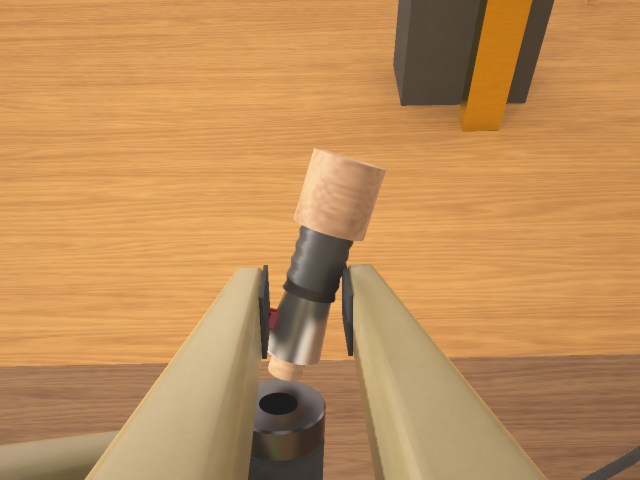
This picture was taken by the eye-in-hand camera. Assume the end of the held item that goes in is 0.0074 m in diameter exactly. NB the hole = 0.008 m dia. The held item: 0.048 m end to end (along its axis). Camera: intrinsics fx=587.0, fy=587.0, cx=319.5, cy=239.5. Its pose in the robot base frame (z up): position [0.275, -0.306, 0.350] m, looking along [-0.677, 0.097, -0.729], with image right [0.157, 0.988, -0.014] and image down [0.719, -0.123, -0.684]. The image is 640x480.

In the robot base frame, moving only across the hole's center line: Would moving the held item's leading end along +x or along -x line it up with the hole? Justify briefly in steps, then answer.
Move right ≈ -1.1 mm, along [0.13, 0.99, -0.07]
Move farther from the camera ≈ -6.9 mm, along [-0.87, 0.08, -0.48]
x: -1.1 × 0.13 + -6.9 × -0.87 = 5.9 mm
Final answer: +x
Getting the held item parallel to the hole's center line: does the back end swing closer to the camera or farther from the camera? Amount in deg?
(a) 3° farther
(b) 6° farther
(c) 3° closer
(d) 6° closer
d
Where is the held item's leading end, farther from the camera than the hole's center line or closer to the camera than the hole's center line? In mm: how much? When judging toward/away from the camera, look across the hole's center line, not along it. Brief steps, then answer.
Tip at (284, 373), hole at (278, 403)
Gap along the axis ≈ 2.9 mm
Pushed straight in, it lands at (284, 385)
Its miss has a component of 18.2 px farther from the camera
Scale that way ≈ 2.65 px/mm
Offset = 18.2 / 2.65 = 6.9 mm
Final answer: Farther, 6.9 mm
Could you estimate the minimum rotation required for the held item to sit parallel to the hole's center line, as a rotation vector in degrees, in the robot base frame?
[14, 4, 7]
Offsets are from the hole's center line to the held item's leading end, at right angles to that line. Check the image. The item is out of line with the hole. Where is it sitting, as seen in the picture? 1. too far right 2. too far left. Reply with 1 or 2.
1
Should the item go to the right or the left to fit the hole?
It should go to the left.
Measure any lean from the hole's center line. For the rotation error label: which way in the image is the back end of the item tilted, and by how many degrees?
Right, 15°
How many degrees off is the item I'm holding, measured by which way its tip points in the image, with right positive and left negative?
-15°
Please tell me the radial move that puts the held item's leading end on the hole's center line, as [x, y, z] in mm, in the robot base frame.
[5.8, -1.7, 3.4]
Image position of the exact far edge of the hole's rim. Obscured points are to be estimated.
(278, 392)
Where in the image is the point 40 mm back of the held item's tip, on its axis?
(339, 194)
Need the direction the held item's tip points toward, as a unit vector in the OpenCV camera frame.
[-0.29, 0.94, 0.19]
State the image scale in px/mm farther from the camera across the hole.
2.8
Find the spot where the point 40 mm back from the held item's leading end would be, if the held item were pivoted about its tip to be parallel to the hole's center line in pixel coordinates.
(287, 190)
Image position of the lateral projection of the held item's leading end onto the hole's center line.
(278, 390)
